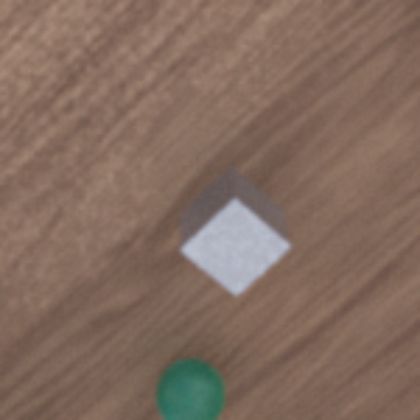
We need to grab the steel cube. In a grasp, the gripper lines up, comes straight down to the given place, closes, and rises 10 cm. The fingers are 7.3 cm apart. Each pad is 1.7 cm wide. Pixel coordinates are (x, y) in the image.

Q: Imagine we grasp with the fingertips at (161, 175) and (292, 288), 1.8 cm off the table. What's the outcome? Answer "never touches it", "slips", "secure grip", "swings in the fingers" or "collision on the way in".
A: secure grip
